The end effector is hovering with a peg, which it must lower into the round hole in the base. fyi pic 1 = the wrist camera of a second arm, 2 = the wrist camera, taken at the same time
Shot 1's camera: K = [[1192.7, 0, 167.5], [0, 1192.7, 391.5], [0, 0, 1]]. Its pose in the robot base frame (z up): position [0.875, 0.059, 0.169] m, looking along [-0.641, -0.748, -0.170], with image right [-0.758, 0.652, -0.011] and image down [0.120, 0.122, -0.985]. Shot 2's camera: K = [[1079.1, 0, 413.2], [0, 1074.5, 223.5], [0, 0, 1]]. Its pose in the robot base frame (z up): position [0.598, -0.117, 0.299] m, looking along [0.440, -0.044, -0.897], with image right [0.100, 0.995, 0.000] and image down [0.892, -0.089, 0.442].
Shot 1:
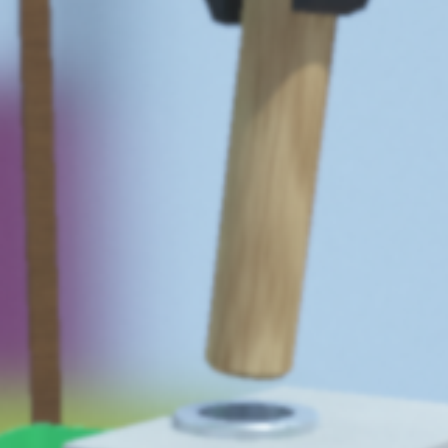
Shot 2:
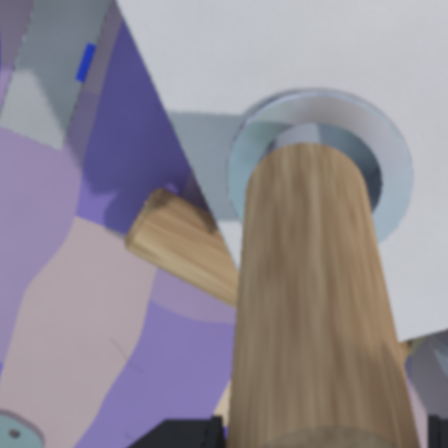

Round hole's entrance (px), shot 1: (246, 412)
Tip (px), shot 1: (247, 371)
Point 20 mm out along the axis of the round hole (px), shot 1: (246, 329)
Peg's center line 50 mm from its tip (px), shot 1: (272, 161)
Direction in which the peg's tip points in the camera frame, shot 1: [-0.10, 0.97, 0.23]
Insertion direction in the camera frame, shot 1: [0.01, 0.99, 0.17]
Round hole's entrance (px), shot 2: (319, 182)
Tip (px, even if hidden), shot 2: (306, 195)
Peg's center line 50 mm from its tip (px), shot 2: (314, 329)
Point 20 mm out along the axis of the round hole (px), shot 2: (310, 230)
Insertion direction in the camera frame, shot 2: [0.00, -0.44, 0.90]
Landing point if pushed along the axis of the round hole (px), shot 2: (310, 174)
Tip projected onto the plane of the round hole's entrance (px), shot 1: (247, 410)
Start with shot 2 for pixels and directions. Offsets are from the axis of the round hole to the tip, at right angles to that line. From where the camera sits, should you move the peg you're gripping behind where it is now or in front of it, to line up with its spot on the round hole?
Behind
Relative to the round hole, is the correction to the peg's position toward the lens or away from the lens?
Away from the lens
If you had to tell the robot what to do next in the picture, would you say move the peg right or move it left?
I'd say move it right.
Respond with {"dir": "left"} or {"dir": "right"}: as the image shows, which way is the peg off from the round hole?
{"dir": "left"}
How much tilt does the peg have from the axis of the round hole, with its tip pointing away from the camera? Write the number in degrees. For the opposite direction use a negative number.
5
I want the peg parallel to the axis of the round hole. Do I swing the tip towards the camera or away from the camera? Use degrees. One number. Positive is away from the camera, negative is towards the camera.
-5
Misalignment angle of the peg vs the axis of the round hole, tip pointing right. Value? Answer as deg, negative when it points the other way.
-6
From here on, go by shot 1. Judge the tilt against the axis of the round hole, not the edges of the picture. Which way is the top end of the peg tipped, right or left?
It's tipped right.
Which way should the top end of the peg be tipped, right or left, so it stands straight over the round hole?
It should be tipped left.
